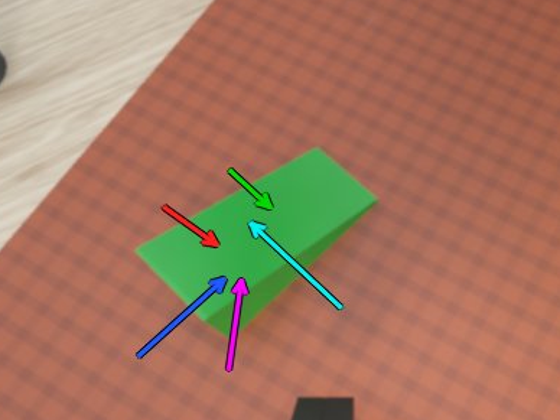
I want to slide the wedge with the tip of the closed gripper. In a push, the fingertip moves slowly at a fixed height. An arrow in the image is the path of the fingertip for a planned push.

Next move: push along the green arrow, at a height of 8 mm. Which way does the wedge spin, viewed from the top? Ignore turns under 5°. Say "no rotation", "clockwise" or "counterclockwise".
clockwise
